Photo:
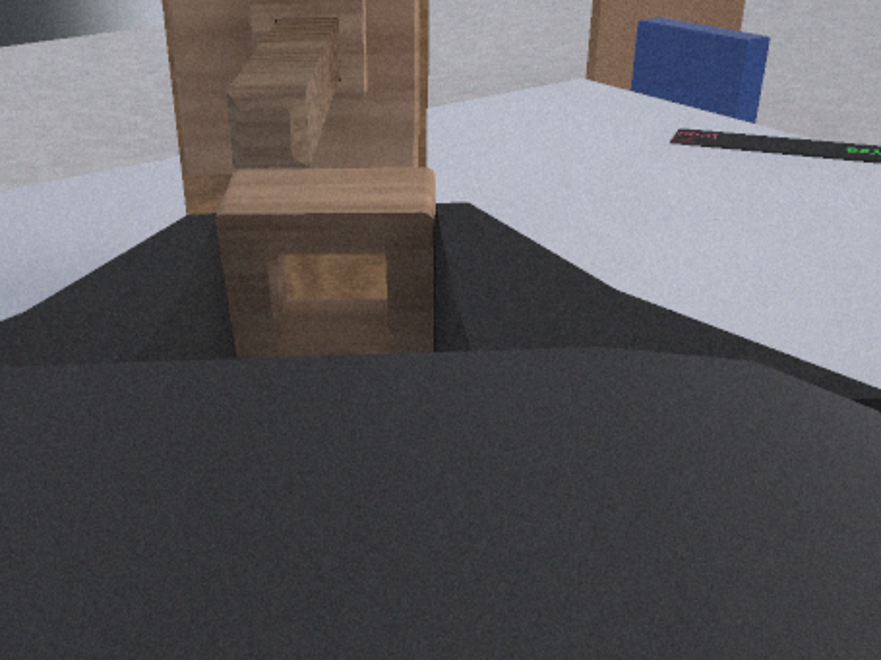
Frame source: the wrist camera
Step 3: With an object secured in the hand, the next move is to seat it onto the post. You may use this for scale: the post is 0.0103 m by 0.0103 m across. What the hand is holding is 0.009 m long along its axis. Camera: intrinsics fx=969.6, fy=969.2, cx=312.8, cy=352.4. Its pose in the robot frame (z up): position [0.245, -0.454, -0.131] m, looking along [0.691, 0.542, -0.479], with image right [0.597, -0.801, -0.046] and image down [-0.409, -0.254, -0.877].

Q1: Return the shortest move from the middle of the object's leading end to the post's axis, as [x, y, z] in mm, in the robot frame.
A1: [-6.0, 10.0, 3.2]
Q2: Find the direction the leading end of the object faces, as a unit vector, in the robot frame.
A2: [0.86, 0.48, 0.17]
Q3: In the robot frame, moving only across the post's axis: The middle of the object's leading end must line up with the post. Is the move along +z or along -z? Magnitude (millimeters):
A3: +z, 3 mm
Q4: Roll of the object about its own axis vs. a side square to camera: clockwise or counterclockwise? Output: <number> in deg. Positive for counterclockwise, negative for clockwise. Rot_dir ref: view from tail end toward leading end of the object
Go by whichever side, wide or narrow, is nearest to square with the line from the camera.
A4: 13
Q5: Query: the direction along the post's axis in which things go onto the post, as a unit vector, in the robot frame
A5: [0.86, 0.51, 0.00]
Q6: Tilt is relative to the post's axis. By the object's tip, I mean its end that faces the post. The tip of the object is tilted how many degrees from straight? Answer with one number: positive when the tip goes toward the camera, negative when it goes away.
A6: +10°
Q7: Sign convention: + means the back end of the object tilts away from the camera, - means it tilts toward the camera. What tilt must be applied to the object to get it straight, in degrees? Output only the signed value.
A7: -10
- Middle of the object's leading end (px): (338, 254)
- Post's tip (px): (266, 134)
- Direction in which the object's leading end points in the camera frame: [0.12, -0.62, 0.77]
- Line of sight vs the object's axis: 33 degrees
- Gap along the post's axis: 32 mm
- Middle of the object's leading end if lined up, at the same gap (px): (221, 224)
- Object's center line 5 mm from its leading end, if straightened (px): (334, 274)
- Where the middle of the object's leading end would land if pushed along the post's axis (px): (357, 157)
